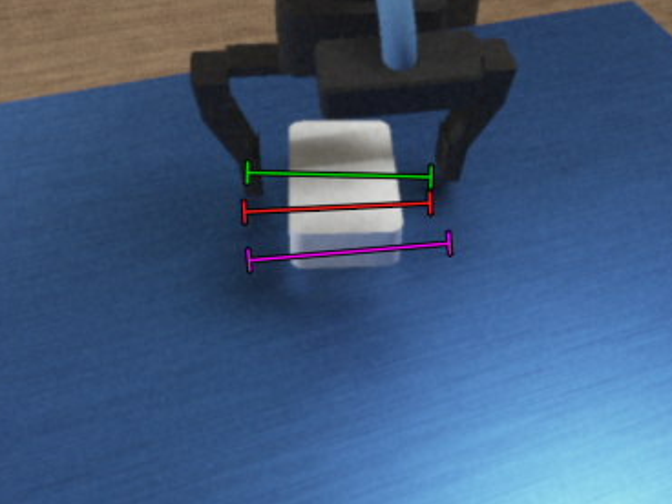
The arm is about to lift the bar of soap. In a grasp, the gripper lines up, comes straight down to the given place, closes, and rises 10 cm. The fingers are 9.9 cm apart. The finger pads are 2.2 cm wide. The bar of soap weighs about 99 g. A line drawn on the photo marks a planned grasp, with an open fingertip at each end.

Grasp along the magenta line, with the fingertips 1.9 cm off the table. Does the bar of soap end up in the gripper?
No.
